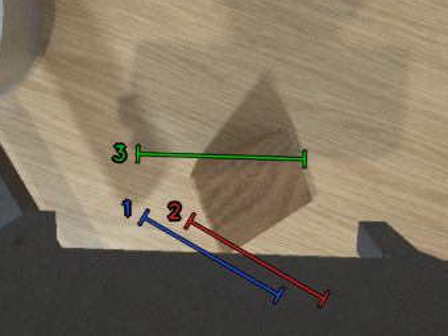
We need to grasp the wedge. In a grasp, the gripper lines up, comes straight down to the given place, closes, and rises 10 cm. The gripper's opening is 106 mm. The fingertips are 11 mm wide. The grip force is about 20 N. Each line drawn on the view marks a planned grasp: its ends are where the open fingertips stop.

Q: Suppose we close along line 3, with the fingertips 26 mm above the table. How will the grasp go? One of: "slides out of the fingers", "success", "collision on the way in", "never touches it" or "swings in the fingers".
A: slides out of the fingers
